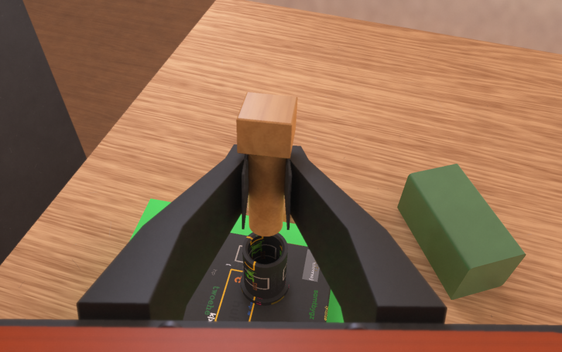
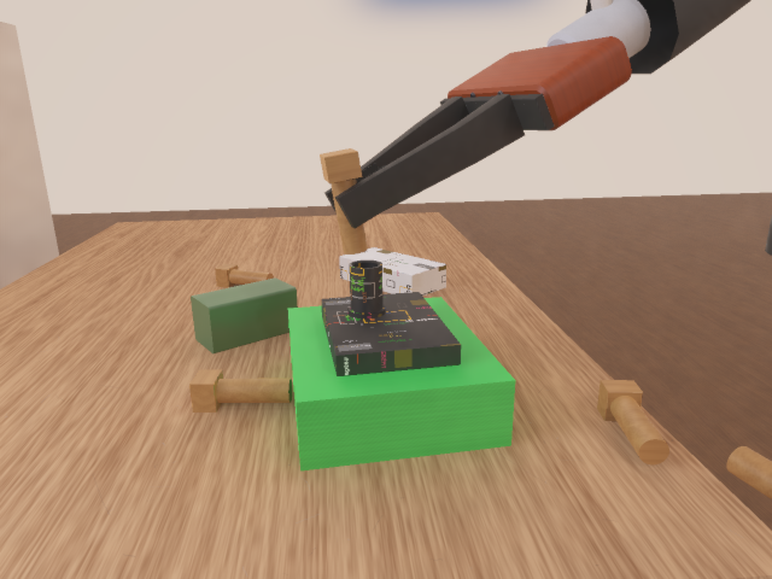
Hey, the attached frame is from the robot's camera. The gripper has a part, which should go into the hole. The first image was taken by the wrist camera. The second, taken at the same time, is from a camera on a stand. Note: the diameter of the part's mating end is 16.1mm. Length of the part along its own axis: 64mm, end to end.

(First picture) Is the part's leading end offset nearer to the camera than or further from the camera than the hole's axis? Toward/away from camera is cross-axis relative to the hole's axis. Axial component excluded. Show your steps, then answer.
The first picture: lower end at (265, 224), hole at (265, 247)
The second picture: lower end at (355, 250), hole at (365, 264)
Let g be the gap along the axis, d the offset away from the first picture's camera, and s the offset to the right in the first picture
s ≈ 0.3 mm
In the first picture it looks 11.1 mm out along the axis: 0.55 g + 0.84 d = 11.1
In the second picture it looks 9.0 mm out along the axis: 0.96 g - 0.1 d + 0.25 s = 9.0
Solving: g = 10.0 mm, d = 6.7 mm
Answer: Further
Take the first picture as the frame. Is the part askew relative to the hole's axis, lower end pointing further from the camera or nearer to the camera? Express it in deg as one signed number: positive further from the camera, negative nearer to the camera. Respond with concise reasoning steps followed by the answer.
If it were straight, the part would be seen about 36° from end-on
It's seen about 45° from end-on
Its rear end leans 45 - 36 = 9° further from the camera, so its lower end points nearer to the camera
Answer: -9
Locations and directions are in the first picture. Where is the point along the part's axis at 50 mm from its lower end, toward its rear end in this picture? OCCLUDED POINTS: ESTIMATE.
(267, 136)
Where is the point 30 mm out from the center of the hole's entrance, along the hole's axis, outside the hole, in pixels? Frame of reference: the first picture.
(265, 209)
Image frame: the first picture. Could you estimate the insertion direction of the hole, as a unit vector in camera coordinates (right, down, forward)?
[-0.03, 0.67, 0.74]
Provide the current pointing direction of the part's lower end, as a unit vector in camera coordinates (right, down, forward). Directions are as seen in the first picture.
[-0.04, 0.77, 0.63]
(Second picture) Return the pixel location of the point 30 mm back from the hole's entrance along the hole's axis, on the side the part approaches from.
(364, 219)
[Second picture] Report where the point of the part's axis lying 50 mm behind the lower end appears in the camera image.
(342, 174)
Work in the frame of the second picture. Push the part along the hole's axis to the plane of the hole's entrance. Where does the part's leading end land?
(356, 265)
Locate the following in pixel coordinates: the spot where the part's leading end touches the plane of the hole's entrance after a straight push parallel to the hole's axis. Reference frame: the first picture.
(265, 236)
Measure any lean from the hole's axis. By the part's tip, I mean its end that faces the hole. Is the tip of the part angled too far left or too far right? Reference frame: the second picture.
Too far right
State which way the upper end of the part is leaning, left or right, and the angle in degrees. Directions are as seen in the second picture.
Left, 8 degrees
